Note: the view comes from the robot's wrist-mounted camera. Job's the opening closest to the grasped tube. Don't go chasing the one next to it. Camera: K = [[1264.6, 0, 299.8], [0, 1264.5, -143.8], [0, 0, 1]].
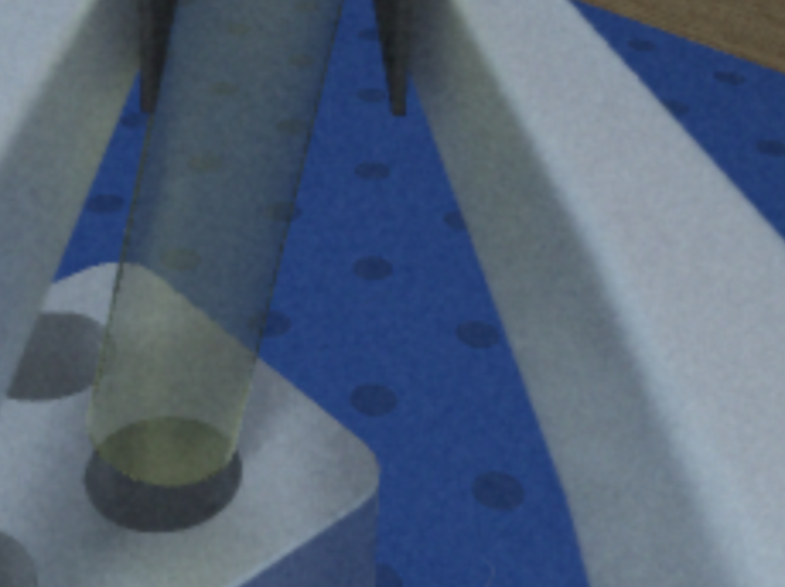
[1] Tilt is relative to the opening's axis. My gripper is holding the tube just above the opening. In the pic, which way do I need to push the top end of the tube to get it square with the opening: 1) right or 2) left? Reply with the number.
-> 2
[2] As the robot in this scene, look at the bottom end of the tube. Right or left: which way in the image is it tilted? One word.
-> left
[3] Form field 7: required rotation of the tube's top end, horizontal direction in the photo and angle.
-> Left, 11°
